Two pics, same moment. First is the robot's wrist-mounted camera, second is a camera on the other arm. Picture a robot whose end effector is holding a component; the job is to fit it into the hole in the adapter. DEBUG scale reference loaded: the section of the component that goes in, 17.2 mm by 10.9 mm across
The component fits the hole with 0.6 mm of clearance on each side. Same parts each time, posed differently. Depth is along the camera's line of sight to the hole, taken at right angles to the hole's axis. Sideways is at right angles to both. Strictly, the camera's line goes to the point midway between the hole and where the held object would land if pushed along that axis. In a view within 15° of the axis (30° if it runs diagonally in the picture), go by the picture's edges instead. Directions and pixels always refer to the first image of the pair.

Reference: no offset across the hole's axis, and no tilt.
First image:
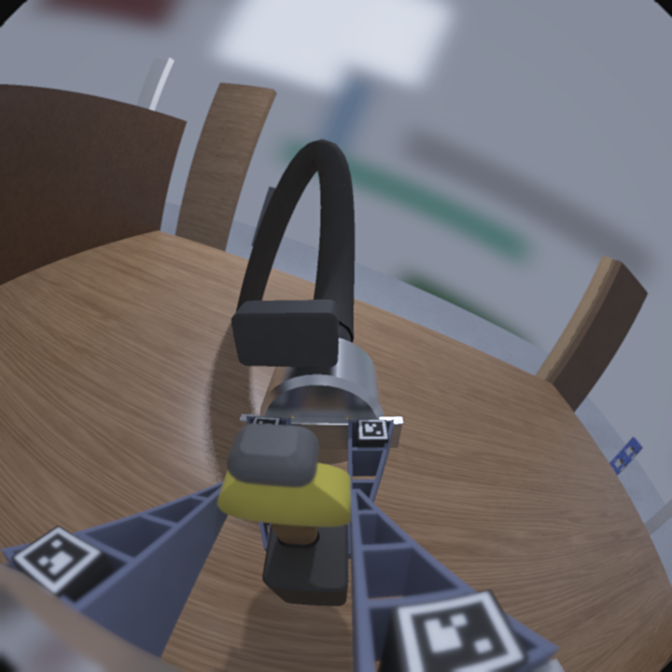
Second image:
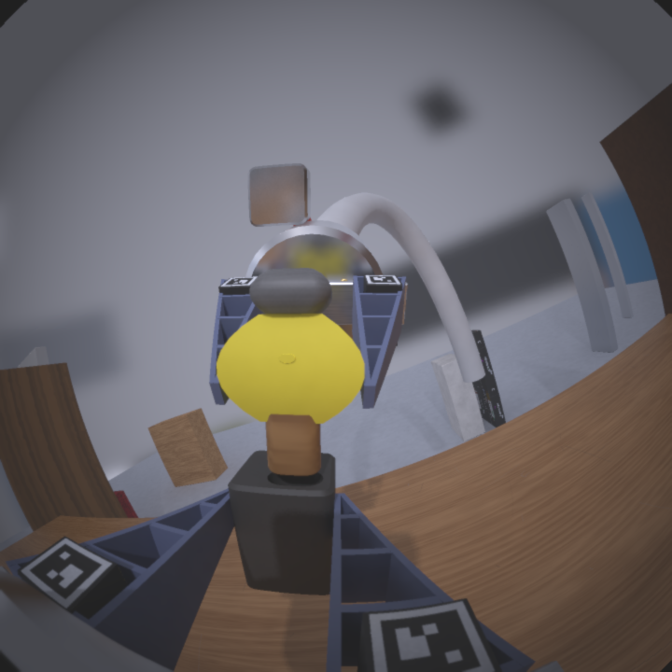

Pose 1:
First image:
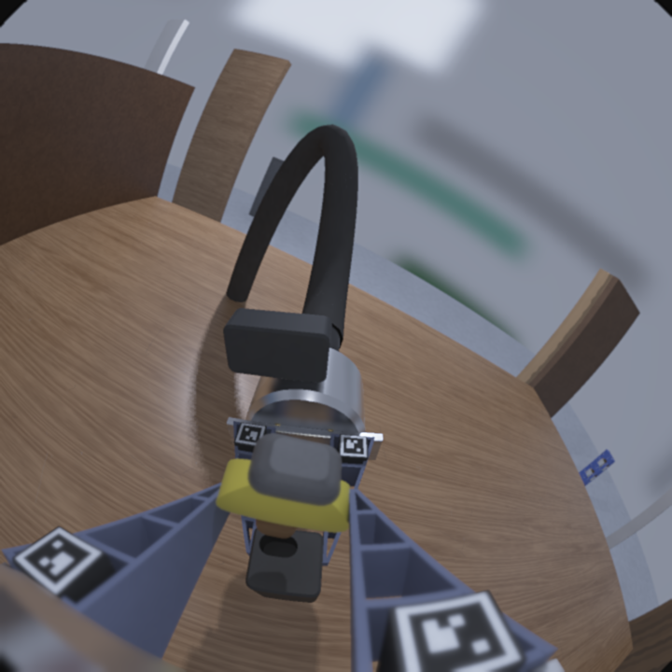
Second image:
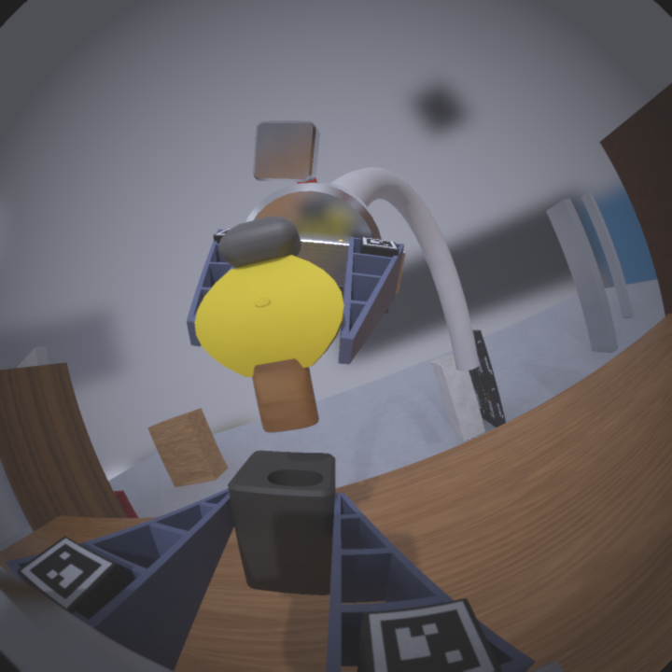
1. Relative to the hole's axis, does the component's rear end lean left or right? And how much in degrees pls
9° right

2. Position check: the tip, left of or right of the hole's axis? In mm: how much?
1.4 mm right

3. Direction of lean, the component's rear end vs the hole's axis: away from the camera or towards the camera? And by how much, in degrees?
5° towards

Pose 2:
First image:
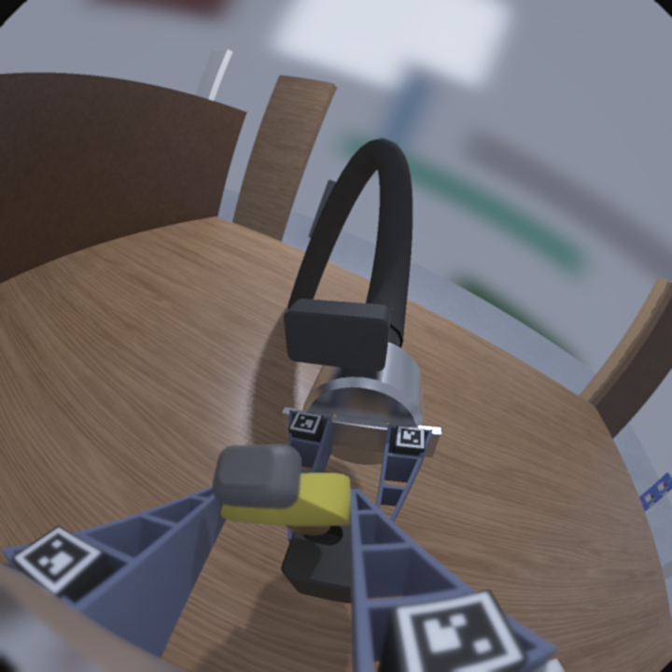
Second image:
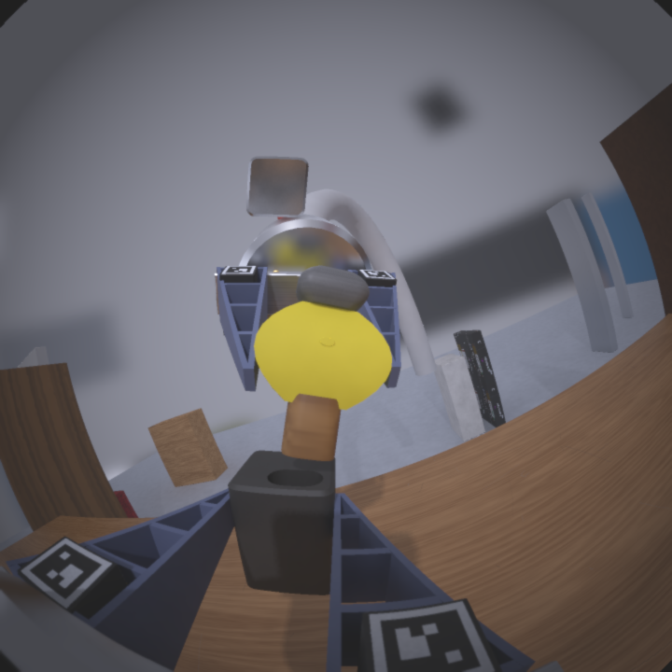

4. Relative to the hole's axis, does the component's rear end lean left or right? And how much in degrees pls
12° left

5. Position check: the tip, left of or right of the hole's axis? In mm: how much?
4.0 mm left

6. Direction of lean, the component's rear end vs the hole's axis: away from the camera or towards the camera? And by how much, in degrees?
9° towards

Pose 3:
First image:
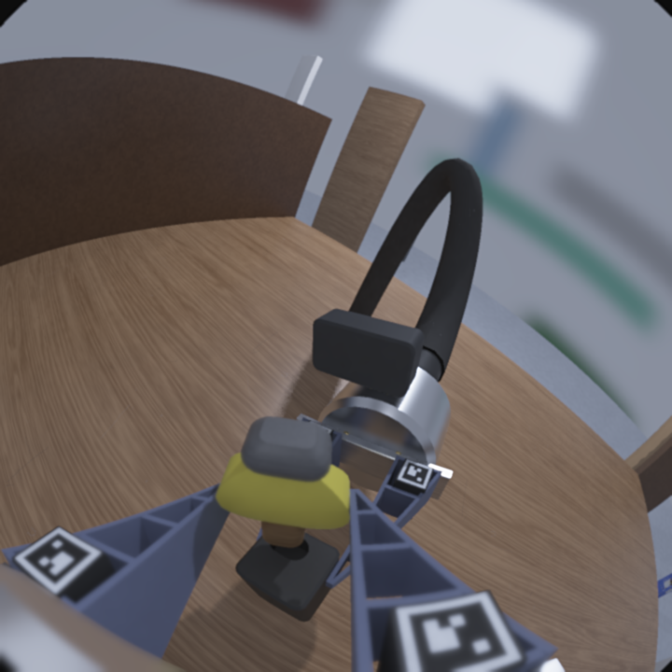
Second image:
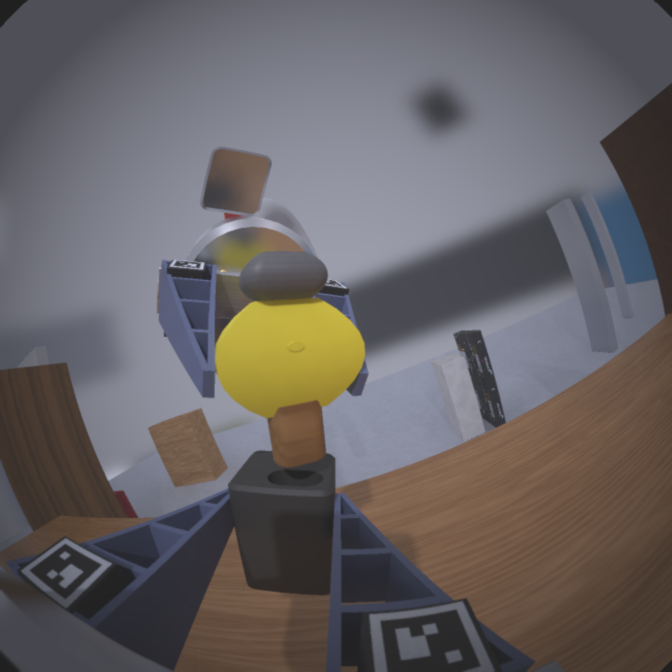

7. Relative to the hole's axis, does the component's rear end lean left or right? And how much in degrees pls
7° right

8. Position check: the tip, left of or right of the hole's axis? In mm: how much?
1.4 mm left

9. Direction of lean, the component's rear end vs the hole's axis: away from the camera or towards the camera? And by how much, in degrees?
1° away

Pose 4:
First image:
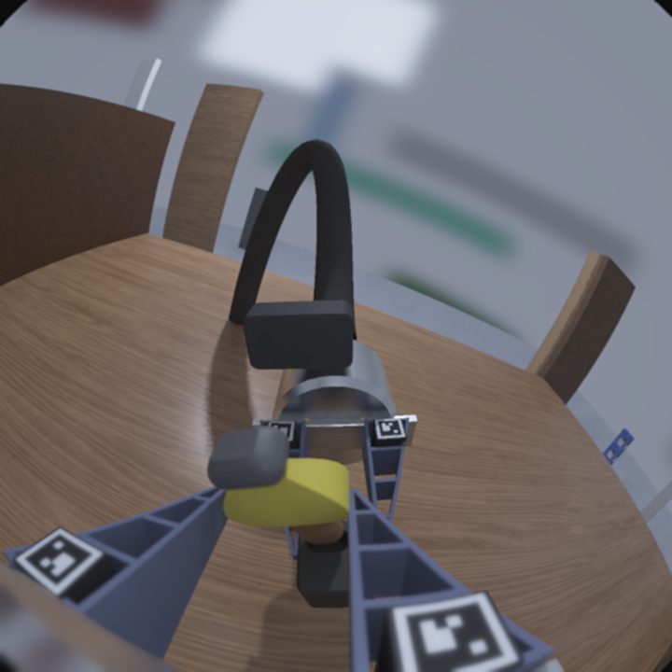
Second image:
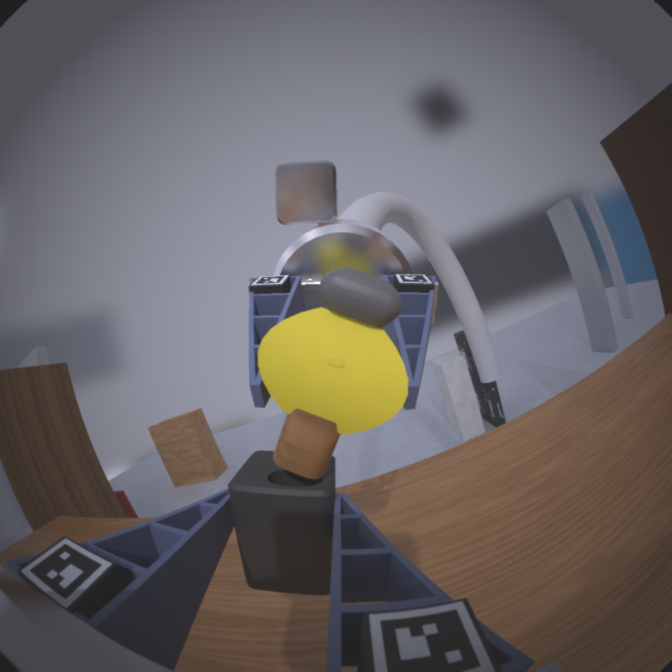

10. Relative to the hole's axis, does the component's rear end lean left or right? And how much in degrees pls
20° left

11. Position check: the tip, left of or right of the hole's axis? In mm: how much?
1.2 mm left

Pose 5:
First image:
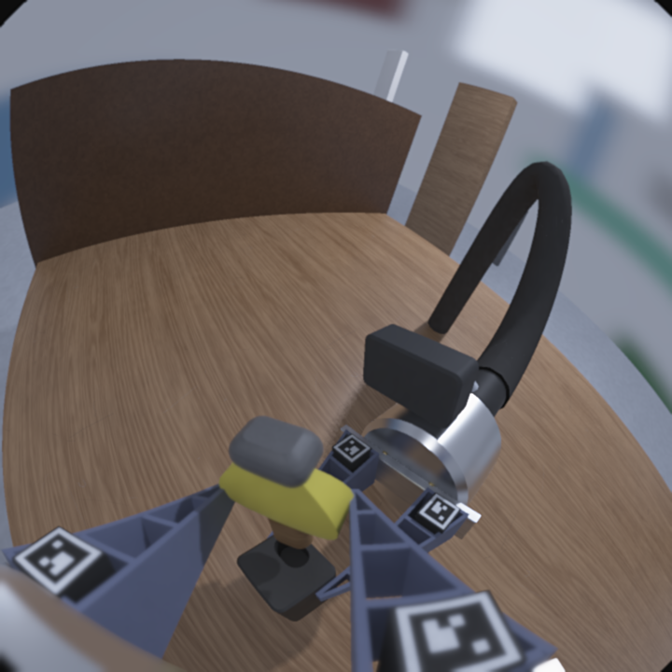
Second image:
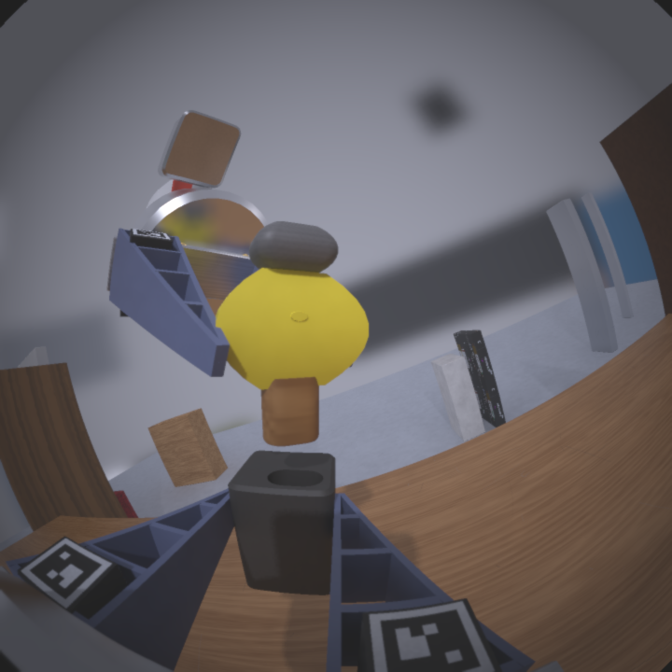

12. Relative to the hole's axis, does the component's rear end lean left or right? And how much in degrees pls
3° right

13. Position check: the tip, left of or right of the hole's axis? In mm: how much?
3.4 mm right

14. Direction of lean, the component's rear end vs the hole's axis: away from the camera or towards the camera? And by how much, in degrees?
2° away
